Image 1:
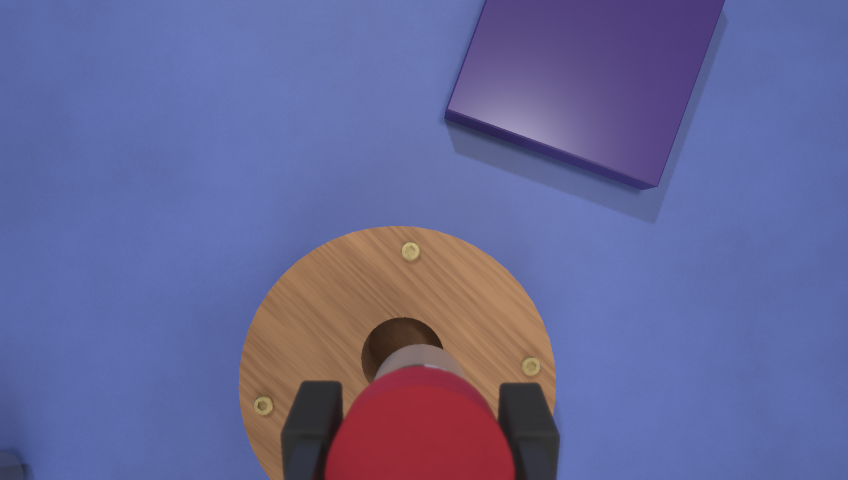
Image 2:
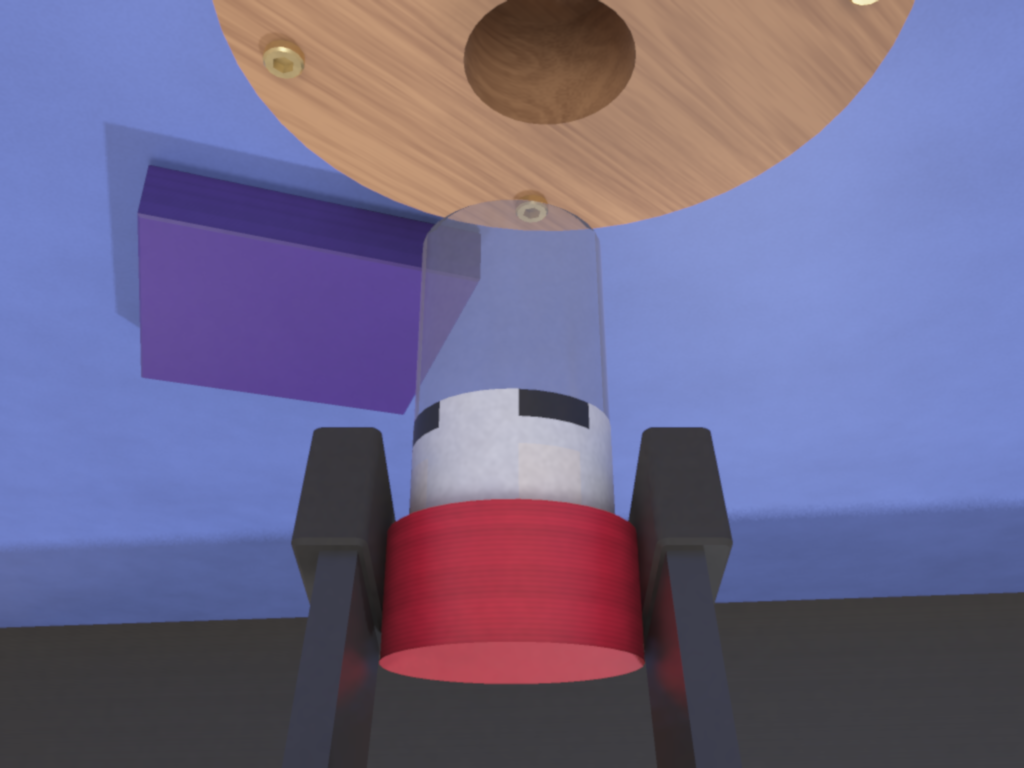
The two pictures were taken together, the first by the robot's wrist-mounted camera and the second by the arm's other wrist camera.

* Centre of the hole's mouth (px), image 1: (402, 358)
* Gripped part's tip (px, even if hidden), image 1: (420, 391)
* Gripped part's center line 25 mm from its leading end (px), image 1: (420, 421)
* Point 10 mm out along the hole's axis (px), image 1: (401, 366)
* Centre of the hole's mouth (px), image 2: (549, 62)
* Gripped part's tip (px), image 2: (512, 248)
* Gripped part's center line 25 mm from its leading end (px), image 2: (512, 417)
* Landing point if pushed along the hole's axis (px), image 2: (510, 61)
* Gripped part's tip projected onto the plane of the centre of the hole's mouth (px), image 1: (421, 360)
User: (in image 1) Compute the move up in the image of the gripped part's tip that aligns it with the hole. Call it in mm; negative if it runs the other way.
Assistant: 0.4
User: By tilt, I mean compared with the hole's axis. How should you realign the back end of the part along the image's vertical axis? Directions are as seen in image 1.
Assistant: Tilt it down
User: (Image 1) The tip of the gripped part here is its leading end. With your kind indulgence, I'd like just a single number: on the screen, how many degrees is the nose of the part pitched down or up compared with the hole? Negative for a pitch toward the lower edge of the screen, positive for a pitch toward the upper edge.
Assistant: -2°
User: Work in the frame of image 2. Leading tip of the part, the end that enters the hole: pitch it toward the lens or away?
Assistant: Away
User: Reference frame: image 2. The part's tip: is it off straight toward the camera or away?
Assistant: Toward, by 2°.
